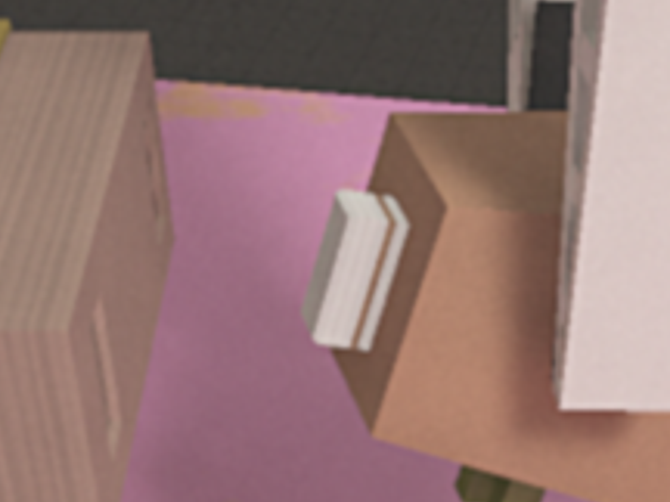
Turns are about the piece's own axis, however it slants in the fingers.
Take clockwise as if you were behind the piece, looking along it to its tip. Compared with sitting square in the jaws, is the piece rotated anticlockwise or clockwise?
anticlockwise
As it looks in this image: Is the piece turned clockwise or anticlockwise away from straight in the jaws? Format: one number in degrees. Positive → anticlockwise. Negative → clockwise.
-5.5
